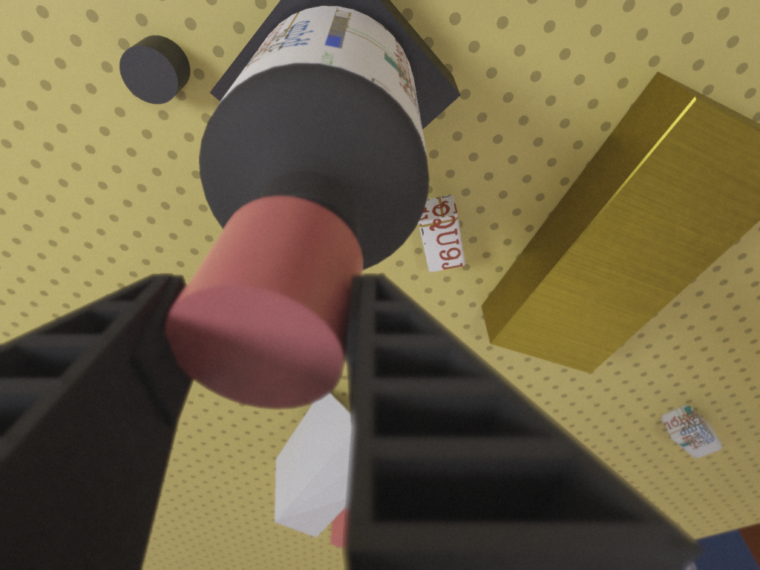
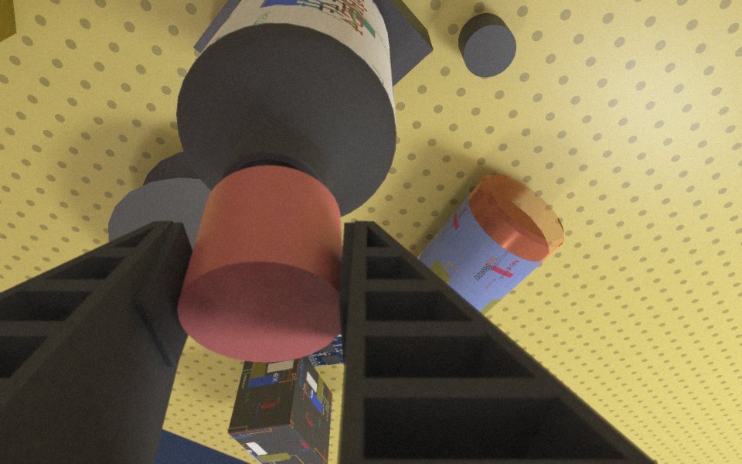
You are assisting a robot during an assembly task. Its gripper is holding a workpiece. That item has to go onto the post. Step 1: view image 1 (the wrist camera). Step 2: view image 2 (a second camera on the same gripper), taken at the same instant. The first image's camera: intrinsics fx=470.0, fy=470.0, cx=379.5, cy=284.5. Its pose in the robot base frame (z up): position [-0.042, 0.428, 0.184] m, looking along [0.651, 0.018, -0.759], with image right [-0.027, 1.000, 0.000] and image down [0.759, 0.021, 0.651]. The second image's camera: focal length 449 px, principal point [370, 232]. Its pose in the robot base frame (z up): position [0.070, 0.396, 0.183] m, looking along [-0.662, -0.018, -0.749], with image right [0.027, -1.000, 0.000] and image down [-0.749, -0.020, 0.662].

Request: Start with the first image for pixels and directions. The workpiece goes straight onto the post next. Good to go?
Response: No. Swing the workpiece's tail end 5.4° right, pivoting on its leading end. Move the workpiece 1.3 mm right and 0.7 mm away from the camera. Then guide it straight on.
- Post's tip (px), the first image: [303, 242]
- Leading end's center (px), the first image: [293, 258]
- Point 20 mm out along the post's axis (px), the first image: [289, 313]
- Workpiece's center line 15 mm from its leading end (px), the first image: [271, 312]
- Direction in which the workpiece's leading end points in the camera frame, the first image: [0.09, -0.63, 0.77]
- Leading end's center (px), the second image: [274, 219]
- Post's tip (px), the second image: [273, 195]
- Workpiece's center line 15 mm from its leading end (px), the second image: [268, 275]
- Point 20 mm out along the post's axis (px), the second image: [255, 264]
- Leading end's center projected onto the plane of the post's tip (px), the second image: [279, 199]
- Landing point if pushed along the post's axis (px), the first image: [297, 238]

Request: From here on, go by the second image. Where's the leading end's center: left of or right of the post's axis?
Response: Right

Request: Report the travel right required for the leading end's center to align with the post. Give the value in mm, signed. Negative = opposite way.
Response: -1.3
